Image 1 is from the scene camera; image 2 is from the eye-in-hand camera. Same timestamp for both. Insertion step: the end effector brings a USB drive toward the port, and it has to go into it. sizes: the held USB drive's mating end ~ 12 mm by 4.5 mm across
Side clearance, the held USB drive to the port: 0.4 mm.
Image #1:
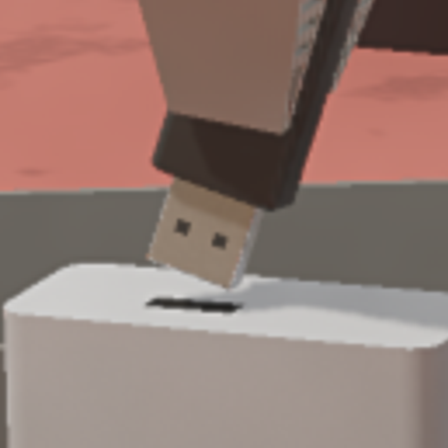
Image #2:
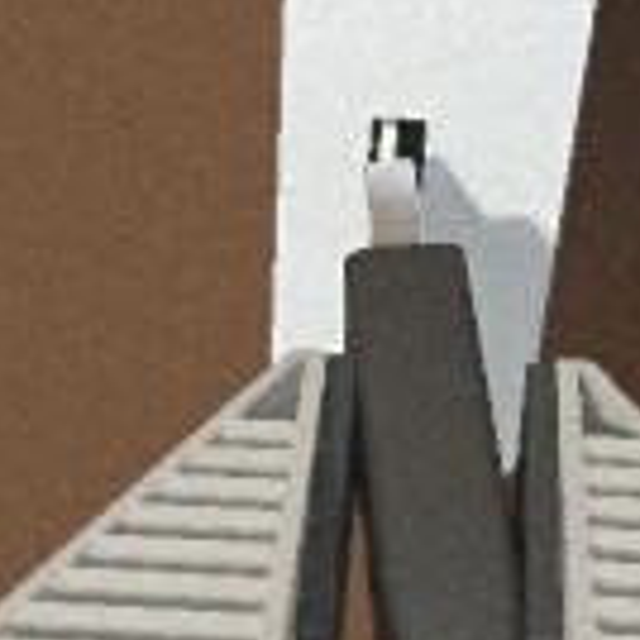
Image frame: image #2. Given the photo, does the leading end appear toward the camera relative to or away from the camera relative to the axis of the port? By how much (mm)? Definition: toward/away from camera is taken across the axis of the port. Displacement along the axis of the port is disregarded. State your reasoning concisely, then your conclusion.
Image #2: leading end at (386, 205), port at (394, 177)
Image #1: leading end at (193, 273), port at (193, 305)
Let g be the gap along the axis, d the offset away from image #2's camera, and s the offset to the right in image #2
s ≈ -0.7 mm
In image #2 it looks 2.5 mm out along the axis: 0.51 g + 0.86 d = 2.5
In image #1 it looks 4.2 mm out along the axis: 0.96 g - 0.1 d + 0.25 s = 4.2
Solving: g = 4.6 mm, d = 0.2 mm
So: 0.2 mm away
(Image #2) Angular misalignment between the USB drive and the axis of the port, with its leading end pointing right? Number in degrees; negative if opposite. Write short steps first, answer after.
Leading end at (386, 205)
30 mm back along its center line: (425, 483)
If it were straight, that would be at (372, 410)
The difference has a component of 58.4 px right
At about 12.75 px/mm, that's 58.4 / 12.75 = 4.6 mm
Its back end leans asin(4.6 / 30) = 9° that way, so its leading end points left
So: -9
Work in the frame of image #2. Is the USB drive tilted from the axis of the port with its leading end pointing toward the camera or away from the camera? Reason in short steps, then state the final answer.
If it were straight, the USB drive would be seen about 32° from end-on
It's seen about 49° from end-on
Its back end leans 49 - 32 = 17° away from the camera, so its leading end points toward the camera
So: toward
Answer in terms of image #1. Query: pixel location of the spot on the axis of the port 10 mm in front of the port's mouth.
(192, 231)
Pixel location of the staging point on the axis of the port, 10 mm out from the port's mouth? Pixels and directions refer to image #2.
(391, 235)
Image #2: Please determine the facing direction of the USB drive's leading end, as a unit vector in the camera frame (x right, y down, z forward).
[-0.10, -0.80, 0.59]
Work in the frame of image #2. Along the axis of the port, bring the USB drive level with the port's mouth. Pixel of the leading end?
(387, 179)
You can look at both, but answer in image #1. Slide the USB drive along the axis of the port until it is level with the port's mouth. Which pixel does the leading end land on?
(193, 306)
